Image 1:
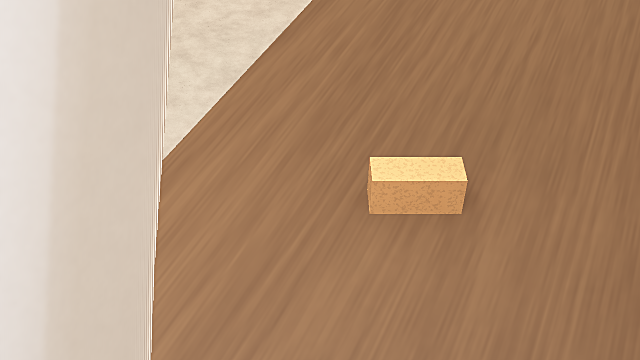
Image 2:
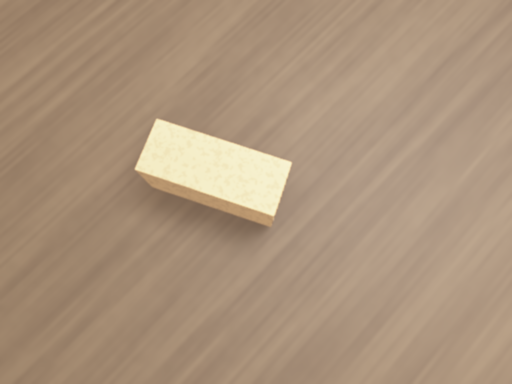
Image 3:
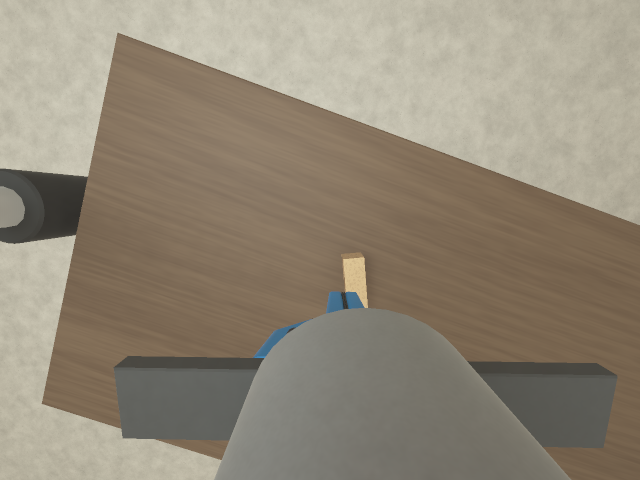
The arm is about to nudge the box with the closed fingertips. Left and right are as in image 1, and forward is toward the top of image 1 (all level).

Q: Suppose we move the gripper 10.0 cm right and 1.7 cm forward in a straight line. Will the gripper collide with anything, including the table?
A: No
